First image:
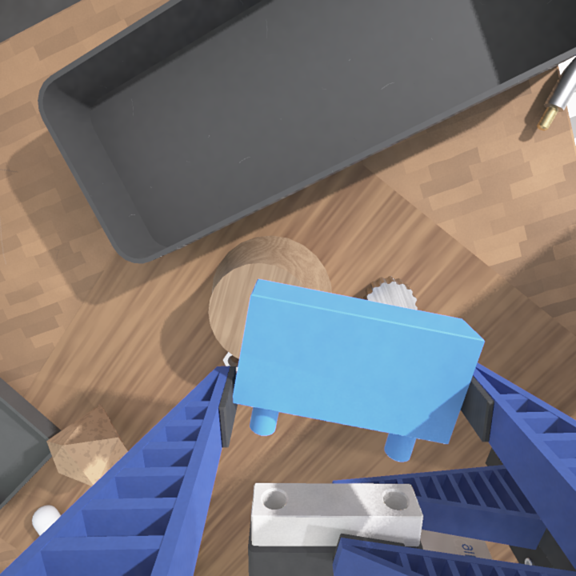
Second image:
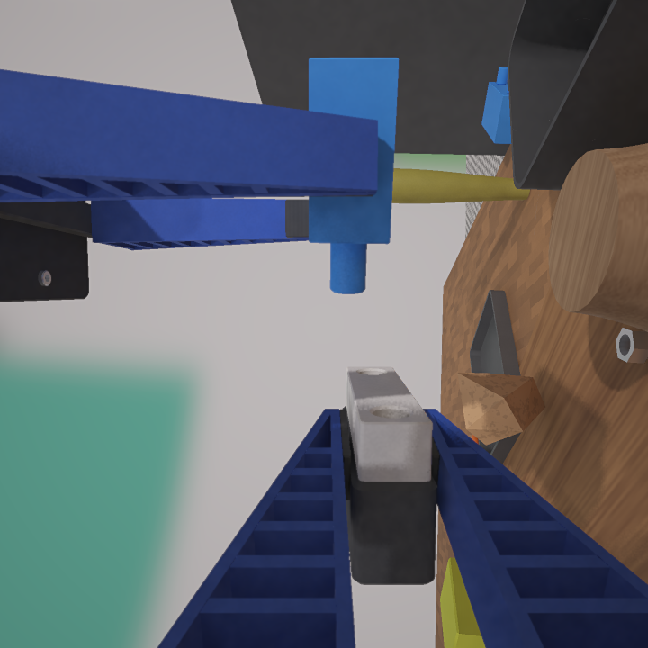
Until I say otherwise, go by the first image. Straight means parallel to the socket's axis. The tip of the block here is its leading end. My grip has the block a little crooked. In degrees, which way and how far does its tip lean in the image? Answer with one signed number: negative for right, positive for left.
10°

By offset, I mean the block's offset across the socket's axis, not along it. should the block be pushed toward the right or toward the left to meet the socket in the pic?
toward the right

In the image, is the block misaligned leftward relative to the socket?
Yes

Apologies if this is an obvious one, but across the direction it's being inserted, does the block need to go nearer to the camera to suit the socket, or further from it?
further

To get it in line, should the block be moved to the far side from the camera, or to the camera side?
To the far side from the camera, 10.2 mm.

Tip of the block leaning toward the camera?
Yes

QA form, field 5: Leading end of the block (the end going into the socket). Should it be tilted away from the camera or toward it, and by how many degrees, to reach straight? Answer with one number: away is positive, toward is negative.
2°

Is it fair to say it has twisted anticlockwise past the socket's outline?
No

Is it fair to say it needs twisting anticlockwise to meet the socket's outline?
Yes

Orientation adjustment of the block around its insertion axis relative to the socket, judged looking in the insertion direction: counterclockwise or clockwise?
counterclockwise

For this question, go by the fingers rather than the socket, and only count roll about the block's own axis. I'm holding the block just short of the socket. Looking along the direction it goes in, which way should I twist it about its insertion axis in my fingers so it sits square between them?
Counterclockwise

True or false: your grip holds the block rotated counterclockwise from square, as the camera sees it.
False

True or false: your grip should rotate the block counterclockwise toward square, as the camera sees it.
True
